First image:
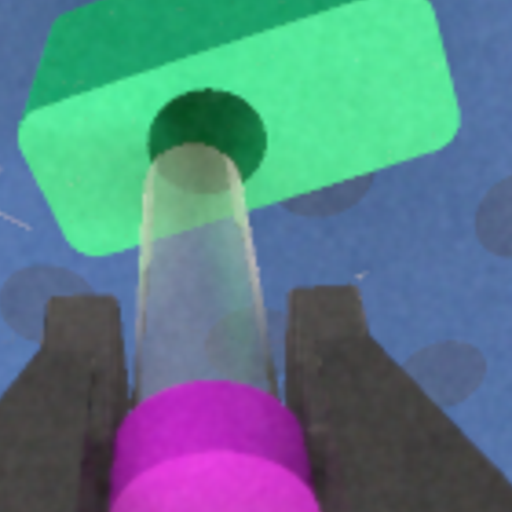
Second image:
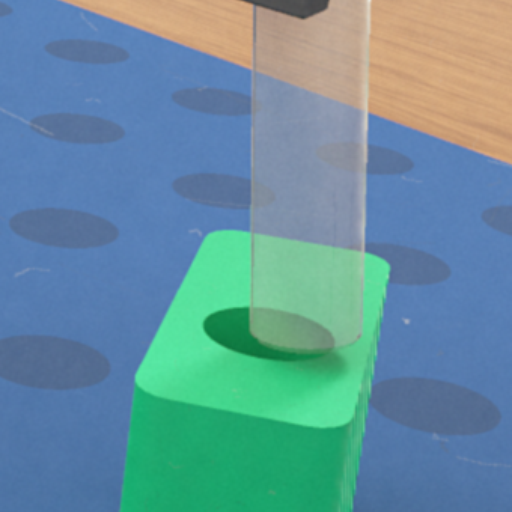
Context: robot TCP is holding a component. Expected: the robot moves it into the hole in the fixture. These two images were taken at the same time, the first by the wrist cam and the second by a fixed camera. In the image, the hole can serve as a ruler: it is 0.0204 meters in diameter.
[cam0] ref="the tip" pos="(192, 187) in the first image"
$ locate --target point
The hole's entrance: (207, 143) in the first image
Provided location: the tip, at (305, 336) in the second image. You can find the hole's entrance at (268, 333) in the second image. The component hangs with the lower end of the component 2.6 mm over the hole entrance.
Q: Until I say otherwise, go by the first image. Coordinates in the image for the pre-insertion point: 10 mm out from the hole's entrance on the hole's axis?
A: (209, 172)
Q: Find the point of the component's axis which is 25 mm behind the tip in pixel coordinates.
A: (196, 254)
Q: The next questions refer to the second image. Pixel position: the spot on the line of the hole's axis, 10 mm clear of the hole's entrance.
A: (276, 273)
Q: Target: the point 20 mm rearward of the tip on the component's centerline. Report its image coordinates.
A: (307, 209)
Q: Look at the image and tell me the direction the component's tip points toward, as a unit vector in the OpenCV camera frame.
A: [0.03, 0.97, 0.24]
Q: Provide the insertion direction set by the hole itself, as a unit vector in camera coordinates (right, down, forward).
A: [-0.07, 0.94, 0.32]
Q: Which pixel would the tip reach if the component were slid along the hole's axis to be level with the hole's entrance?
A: (303, 352)
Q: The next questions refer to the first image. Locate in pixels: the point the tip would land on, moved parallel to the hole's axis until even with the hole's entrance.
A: (192, 180)
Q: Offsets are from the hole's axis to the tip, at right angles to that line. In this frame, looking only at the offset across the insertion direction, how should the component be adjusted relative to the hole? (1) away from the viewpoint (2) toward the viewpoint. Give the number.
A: 2
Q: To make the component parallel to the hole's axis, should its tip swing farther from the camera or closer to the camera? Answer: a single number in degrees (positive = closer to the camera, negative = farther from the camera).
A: 8
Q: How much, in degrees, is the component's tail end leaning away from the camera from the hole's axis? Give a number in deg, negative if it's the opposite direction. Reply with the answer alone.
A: -8
